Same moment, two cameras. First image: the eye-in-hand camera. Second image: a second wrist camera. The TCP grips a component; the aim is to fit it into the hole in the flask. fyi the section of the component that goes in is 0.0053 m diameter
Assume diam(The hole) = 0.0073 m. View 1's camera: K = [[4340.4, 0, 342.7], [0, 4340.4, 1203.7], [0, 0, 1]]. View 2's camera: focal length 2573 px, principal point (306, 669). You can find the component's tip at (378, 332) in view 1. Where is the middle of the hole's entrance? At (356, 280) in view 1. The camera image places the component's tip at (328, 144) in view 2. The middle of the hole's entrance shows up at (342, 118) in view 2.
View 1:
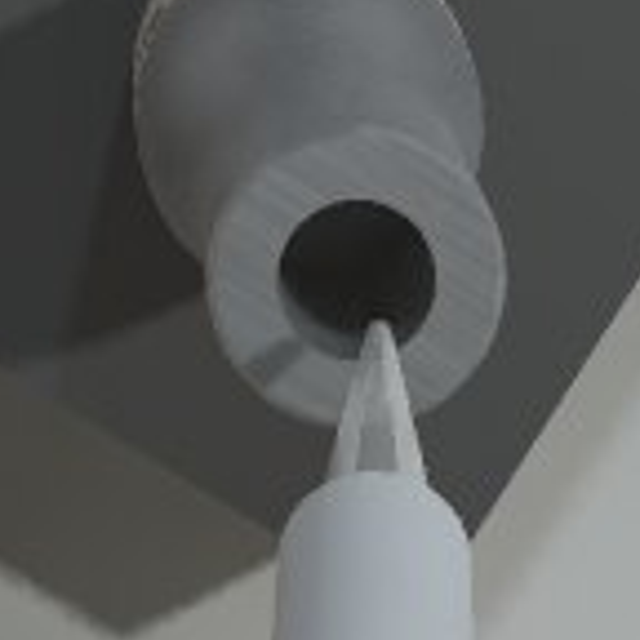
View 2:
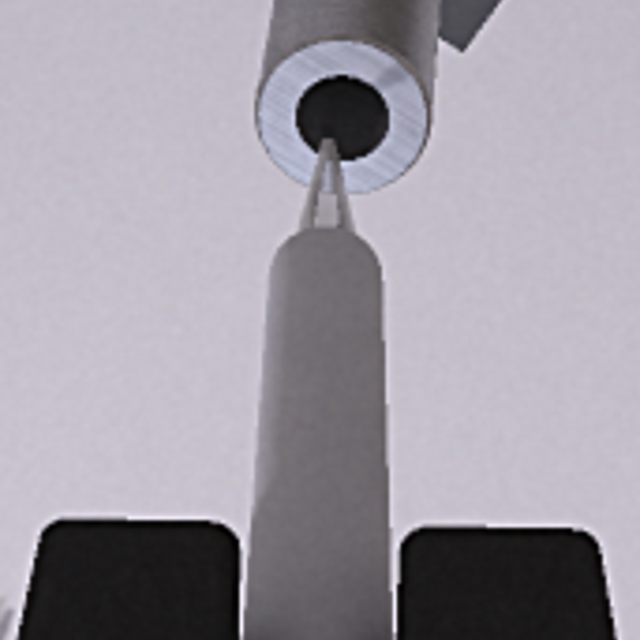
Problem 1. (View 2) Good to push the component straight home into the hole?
Not yet. Swing the component's back end 2° left and 10° farther from the camera, pivoting on its tip. Shift the component 0.8 mm right and 1.1 mm farther from the camera. Then guide it straight in.
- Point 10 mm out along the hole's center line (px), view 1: (367, 318)
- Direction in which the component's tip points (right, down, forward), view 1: [0.01, -0.51, 0.86]
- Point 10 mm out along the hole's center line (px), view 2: (334, 183)
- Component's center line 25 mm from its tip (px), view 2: (325, 270)
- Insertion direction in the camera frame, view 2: [0.07, -0.64, 0.77]
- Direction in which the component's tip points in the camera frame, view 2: [0.01, -0.51, 0.86]
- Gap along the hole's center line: 6.4 mm
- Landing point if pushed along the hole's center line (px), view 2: (333, 103)
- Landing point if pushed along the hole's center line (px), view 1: (371, 308)
